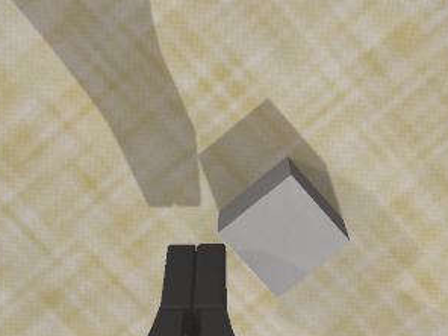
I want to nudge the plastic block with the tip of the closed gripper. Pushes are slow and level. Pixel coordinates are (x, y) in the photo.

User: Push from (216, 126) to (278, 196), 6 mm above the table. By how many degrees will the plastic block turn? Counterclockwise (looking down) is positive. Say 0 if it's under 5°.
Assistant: -25
